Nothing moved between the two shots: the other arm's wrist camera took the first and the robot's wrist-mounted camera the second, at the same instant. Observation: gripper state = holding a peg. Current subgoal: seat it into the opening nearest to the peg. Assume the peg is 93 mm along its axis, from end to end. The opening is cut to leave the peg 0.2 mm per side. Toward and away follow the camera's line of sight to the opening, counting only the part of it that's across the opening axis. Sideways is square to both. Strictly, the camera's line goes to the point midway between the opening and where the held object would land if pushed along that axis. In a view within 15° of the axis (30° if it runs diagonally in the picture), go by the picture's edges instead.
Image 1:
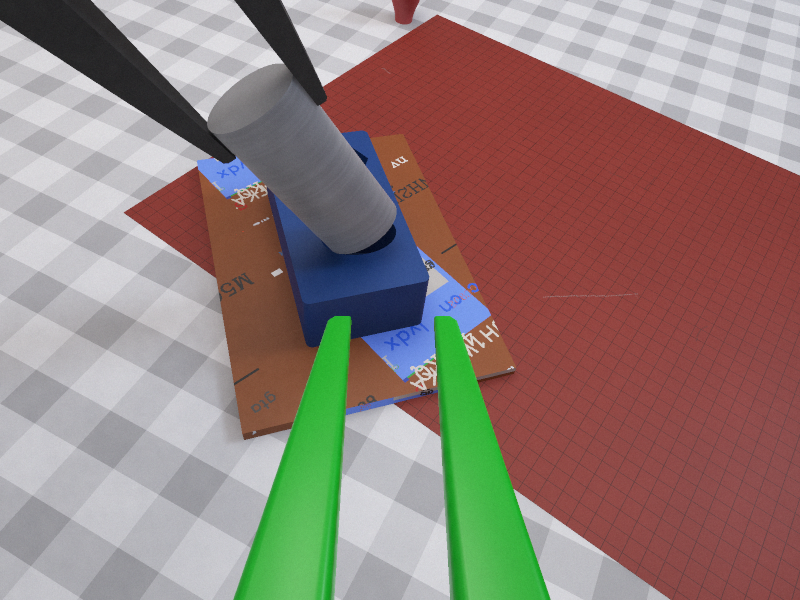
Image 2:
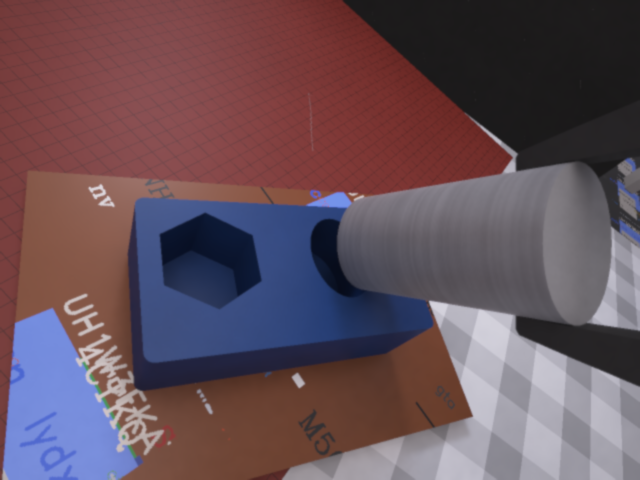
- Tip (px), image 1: (361, 226)
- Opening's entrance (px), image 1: (358, 233)
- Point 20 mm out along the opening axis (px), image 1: (359, 206)
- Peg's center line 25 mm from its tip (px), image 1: (337, 198)
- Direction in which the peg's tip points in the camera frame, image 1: [0.41, 0.43, 0.80]
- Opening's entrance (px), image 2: (340, 256)
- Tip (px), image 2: (365, 243)
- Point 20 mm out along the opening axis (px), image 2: (362, 233)
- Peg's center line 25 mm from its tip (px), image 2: (402, 243)
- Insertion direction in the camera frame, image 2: [-0.42, 0.50, 0.76]
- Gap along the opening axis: 12 mm
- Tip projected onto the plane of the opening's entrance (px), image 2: (352, 256)
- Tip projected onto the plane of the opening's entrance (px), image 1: (361, 242)

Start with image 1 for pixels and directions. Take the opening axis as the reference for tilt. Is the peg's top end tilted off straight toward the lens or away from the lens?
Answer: Toward the lens, 9 degrees.

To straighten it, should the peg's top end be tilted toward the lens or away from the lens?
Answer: Away from the lens, 9 degrees.

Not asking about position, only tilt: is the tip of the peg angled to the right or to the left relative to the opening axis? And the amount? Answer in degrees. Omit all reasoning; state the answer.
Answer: Right, 29°

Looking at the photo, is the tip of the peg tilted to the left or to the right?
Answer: To the right.

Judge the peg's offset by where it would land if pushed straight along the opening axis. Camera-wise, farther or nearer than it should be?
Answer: Nearer

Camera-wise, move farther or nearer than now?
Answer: Farther

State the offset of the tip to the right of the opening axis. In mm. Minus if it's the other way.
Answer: 1
